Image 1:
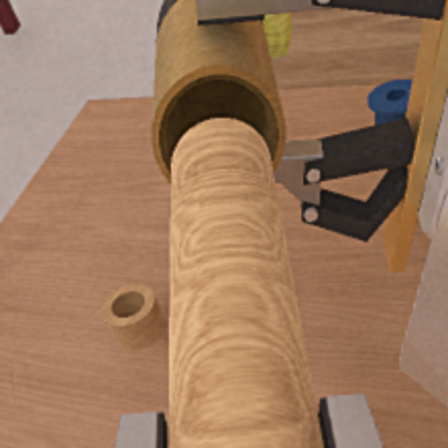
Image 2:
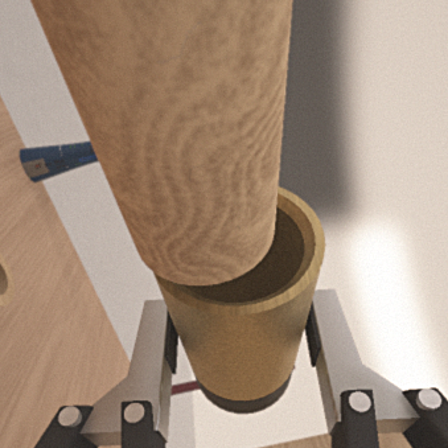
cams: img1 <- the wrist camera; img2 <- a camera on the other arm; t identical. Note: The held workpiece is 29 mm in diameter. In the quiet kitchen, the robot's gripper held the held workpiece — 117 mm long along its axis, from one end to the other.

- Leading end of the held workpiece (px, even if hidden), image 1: (221,167)
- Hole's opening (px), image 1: (219,141)
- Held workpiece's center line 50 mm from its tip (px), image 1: (230,280)
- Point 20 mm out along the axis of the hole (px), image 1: (222,180)
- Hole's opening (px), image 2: (235,239)
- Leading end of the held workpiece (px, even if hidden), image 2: (205,235)
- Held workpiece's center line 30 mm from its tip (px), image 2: (180,84)
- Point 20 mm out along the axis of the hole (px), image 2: (230,157)
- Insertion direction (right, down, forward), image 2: [0.07, 0.50, 0.86]
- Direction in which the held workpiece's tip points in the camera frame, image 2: [0.06, 0.50, 0.86]
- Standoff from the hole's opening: 1.9 mm
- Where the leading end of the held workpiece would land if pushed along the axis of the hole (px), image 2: (206,241)
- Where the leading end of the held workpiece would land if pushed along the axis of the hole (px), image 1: (220,163)

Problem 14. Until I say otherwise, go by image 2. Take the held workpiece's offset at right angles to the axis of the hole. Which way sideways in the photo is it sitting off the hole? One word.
left

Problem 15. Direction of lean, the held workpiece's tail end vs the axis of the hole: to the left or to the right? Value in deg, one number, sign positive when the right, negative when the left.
0
